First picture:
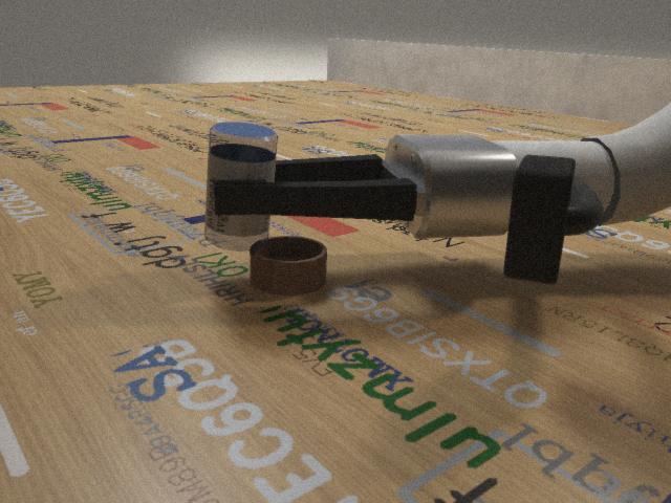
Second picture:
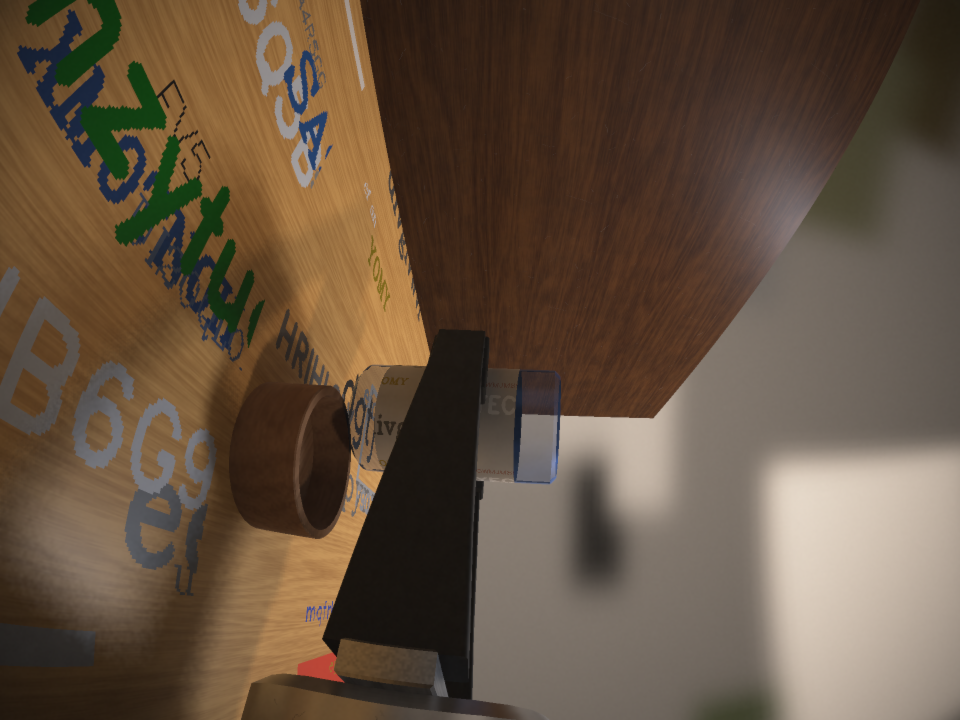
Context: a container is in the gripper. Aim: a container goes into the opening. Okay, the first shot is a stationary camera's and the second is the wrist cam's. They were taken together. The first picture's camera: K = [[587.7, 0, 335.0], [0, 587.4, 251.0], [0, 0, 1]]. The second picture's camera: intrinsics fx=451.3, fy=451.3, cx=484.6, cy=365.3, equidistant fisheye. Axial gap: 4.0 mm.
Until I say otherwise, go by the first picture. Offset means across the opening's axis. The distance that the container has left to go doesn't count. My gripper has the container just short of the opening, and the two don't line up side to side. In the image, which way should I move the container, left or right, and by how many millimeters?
Right, 32.3 mm
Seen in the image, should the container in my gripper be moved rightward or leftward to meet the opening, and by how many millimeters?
Rightward, 32.3 mm
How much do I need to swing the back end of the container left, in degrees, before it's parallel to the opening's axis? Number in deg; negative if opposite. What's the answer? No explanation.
5.0
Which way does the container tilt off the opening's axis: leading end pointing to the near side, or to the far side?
far side
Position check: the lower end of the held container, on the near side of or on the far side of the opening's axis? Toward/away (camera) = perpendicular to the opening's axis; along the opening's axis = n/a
far side
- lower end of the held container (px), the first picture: [236, 239]
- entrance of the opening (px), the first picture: [288, 248]
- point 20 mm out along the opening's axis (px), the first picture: [289, 217]
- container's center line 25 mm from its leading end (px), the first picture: [239, 201]
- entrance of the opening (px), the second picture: [327, 462]
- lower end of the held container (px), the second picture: [368, 417]
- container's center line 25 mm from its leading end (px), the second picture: [432, 421]
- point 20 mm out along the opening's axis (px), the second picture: [388, 468]
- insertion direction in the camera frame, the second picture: [-1.00, -0.04, 0.03]
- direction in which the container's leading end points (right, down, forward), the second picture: [-0.99, -0.03, 0.14]
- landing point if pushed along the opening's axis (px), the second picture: [357, 416]
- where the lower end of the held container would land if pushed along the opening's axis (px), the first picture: [236, 245]
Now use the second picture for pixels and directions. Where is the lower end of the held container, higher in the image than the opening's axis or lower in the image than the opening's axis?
higher
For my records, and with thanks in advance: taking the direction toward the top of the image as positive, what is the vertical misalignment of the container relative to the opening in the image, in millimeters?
+16.6 mm
